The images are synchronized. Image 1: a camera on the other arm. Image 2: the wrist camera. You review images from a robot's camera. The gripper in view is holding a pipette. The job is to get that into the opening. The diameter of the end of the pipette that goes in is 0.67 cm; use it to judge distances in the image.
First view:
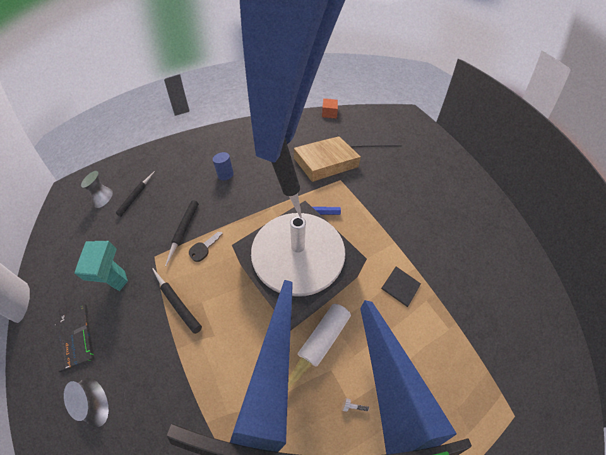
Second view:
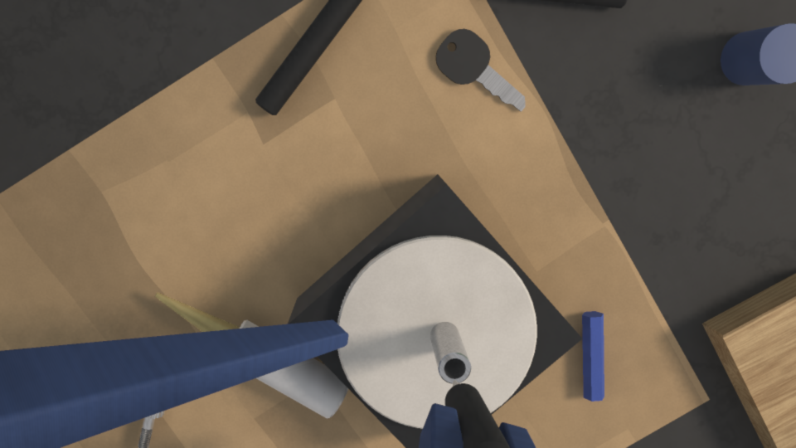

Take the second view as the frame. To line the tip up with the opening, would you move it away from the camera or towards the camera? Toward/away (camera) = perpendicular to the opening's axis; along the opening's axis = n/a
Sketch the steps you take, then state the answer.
The second view: tip at (454, 382), opening at (454, 368)
The first view: tip at (301, 217), opening at (297, 222)
Let g be the gap along the axis, d the offset away from the second view's camera, and s the offset to the right in the second view
s ≈ -1.4 mm
In the second view it looks 4.4 mm out along the axis: 0.39 g + 0.92 d + 0.01 s = 4.4
In the first view it looks 3.2 mm out along the axis: 0.6 g + 0.18 d + 0.78 s = 3.2
Solving: g = 6.5 mm, d = 2.0 mm
=> Towards

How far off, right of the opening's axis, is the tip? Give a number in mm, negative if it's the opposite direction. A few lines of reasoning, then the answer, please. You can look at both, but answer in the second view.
Tip at (454, 382), opening at (454, 368)
Gap along the axis ≈ 6.5 mm
Pushed straight in, it lands at (452, 374)
Its miss has a component of 4.0 px left
Scale that way ≈ 2.84 px/mm
Offset = 4.0 / 2.84 = 1.4 mm
=> -1.4

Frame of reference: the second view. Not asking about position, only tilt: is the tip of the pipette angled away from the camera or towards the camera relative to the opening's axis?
Away
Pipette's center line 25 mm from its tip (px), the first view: (293, 194)
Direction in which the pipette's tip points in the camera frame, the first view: [0.19, 0.55, 0.81]
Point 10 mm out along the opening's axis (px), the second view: (458, 379)
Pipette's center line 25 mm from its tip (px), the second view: (461, 398)
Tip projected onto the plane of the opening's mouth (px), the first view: (301, 223)
